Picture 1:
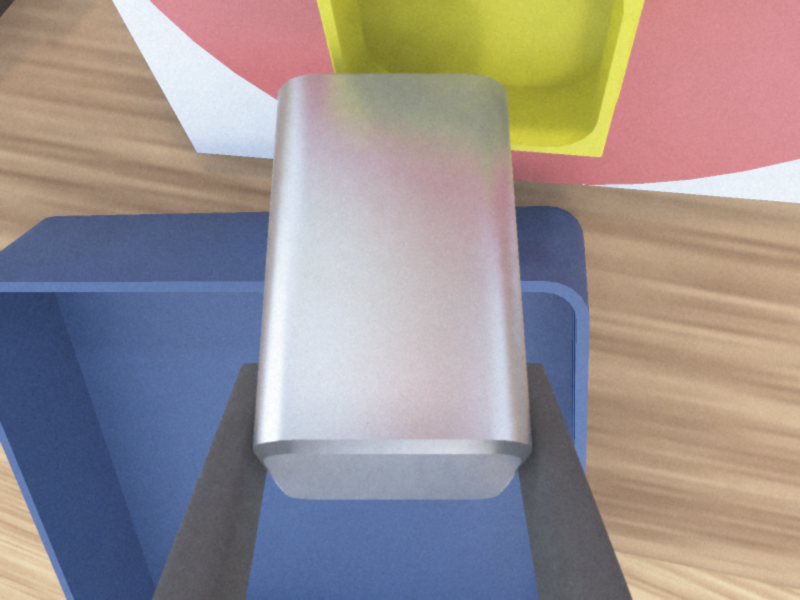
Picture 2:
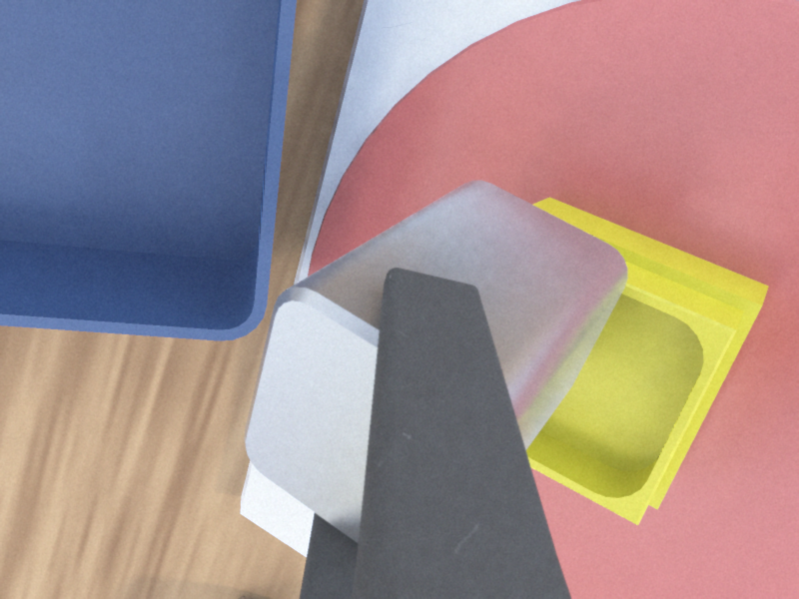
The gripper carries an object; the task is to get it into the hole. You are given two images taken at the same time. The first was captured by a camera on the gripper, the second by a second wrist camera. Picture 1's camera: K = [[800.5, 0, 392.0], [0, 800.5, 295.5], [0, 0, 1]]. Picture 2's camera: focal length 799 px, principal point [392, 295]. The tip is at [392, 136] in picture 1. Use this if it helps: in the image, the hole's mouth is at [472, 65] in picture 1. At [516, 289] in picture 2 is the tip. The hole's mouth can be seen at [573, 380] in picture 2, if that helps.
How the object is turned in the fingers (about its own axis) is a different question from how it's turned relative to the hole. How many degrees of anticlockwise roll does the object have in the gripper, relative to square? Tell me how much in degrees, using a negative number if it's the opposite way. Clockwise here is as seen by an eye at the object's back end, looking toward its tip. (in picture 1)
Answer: 0

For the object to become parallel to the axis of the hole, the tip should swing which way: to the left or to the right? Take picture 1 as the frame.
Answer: right

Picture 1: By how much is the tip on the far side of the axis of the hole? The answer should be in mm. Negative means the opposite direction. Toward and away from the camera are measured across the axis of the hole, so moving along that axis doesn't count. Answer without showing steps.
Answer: 15

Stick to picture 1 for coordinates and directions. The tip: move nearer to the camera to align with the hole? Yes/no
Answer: yes

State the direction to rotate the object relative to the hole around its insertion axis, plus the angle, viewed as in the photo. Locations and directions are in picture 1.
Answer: counterclockwise, 5°

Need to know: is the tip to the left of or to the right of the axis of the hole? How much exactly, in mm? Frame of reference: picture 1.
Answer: left, 9 mm

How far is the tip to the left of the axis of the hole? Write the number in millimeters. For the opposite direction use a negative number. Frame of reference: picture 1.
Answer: 9

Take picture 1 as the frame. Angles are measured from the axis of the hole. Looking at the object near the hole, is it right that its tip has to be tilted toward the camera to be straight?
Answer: Yes
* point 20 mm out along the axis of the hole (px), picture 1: [453, 200]
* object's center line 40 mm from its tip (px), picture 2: [392, 405]
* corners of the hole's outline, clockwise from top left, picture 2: [515, 246], [719, 336], [631, 512], [453, 417]
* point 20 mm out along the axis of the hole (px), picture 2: [534, 425]
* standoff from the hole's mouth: 2 mm
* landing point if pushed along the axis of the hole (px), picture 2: [521, 286]
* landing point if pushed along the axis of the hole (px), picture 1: [395, 122]

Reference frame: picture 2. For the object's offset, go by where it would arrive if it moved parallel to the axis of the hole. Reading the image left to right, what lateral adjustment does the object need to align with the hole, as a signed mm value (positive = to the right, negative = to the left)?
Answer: +10 mm

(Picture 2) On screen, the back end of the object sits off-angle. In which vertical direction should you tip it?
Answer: Up

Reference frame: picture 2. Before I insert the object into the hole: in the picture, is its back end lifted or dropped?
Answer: Dropped
